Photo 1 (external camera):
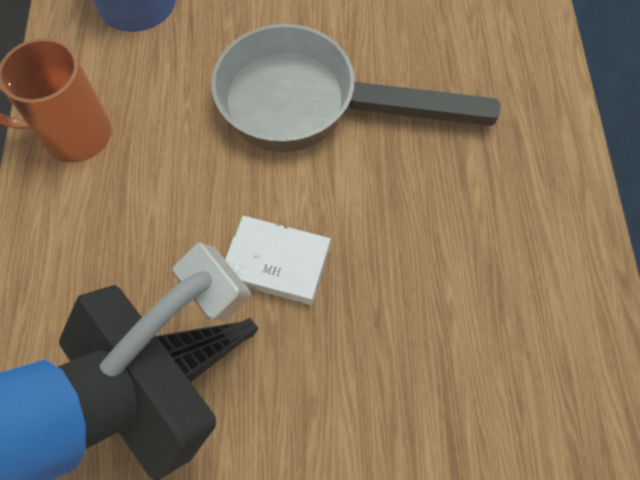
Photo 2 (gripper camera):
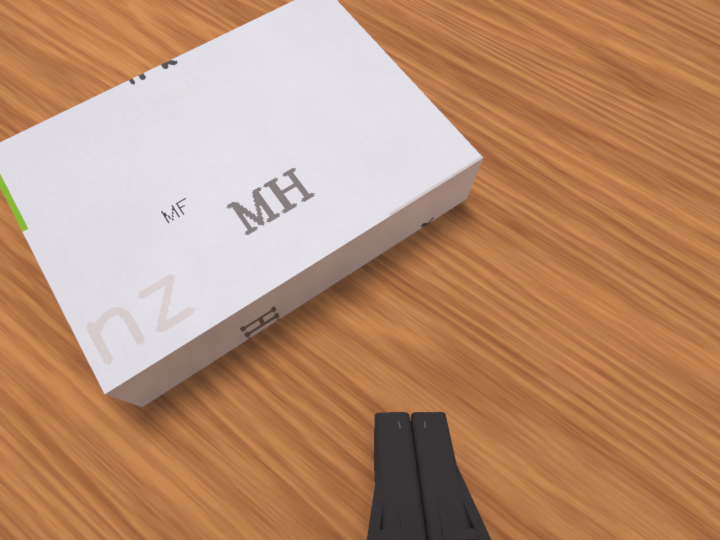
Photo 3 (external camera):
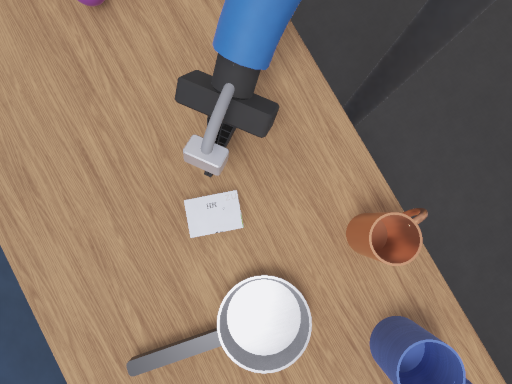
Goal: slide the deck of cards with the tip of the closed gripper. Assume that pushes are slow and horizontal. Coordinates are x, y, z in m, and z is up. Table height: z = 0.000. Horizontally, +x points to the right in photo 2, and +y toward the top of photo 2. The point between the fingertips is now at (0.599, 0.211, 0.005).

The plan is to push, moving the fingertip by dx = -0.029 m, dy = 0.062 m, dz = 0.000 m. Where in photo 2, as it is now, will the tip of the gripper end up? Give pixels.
(270, 150)

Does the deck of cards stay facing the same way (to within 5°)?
No
